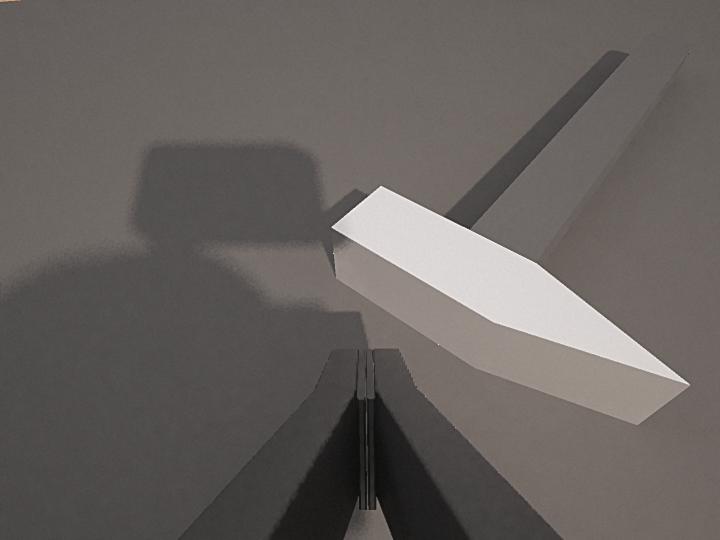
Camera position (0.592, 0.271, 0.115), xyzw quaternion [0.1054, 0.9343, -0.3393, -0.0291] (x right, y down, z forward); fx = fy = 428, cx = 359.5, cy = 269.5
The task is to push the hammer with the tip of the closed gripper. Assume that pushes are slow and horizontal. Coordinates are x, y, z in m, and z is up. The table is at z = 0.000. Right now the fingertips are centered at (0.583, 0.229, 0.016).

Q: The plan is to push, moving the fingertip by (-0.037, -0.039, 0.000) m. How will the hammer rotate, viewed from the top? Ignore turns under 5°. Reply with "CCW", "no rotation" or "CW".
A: CW

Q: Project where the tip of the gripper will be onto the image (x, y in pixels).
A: (454, 251)

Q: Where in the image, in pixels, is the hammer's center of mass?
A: (479, 265)

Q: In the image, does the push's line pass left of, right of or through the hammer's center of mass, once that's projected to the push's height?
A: Left of it

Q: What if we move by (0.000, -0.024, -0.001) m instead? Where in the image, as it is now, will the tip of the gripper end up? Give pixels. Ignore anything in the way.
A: (346, 315)

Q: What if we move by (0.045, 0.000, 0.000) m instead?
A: (175, 437)
